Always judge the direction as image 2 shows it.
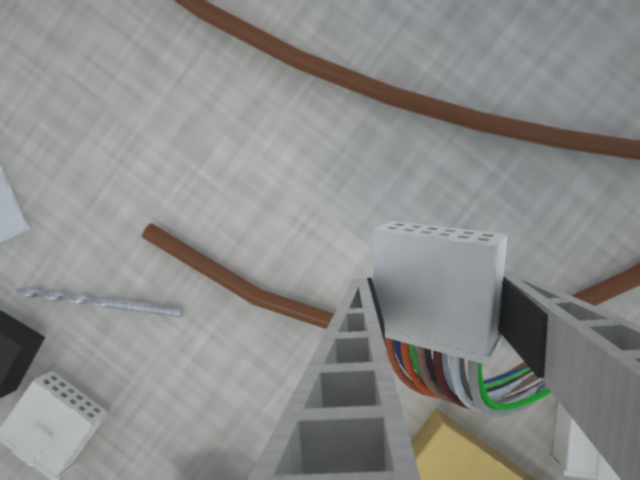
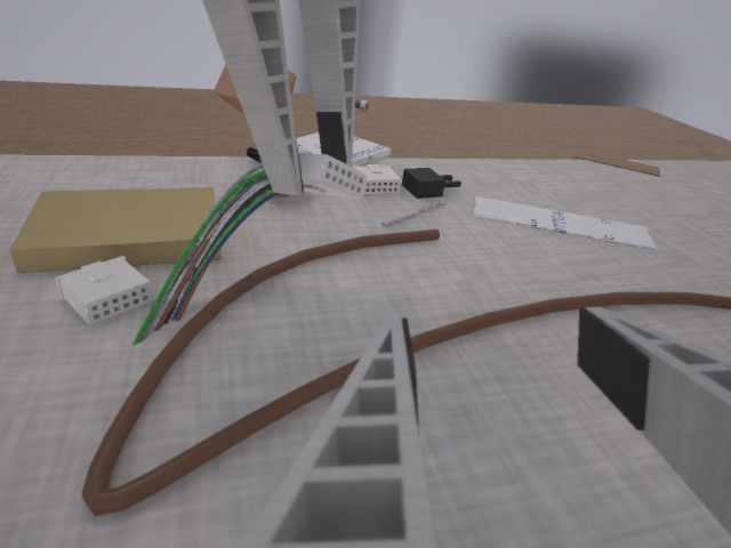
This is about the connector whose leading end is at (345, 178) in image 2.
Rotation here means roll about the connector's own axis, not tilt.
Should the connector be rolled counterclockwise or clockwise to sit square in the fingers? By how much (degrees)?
Counterclockwise, 32°

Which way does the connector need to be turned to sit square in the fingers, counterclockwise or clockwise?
Counterclockwise
